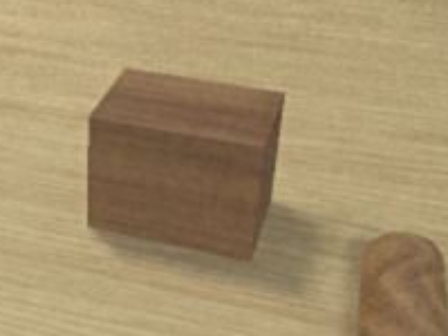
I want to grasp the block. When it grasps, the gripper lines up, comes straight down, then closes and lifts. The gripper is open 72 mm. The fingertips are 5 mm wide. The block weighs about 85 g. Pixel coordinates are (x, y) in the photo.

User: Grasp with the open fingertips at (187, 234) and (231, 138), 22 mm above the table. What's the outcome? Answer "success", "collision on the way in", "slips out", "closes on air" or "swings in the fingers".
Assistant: success
